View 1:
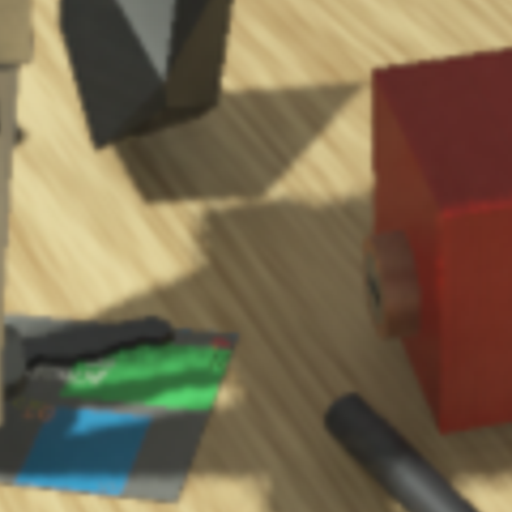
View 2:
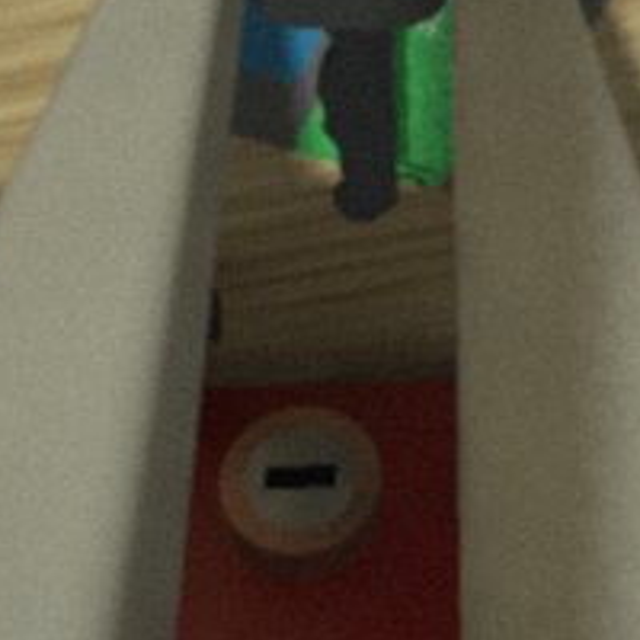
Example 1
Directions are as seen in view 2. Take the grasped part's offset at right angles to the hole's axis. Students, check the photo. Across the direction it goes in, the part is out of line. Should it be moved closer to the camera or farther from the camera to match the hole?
Closer

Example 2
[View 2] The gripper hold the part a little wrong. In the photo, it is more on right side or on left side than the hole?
Right side

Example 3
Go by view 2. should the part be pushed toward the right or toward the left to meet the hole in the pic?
toward the left
